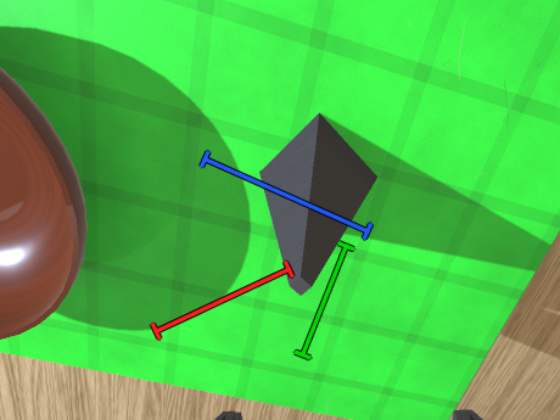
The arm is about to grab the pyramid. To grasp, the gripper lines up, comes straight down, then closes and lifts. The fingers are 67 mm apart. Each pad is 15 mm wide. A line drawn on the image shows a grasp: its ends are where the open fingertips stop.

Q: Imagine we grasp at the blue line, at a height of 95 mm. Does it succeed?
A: No
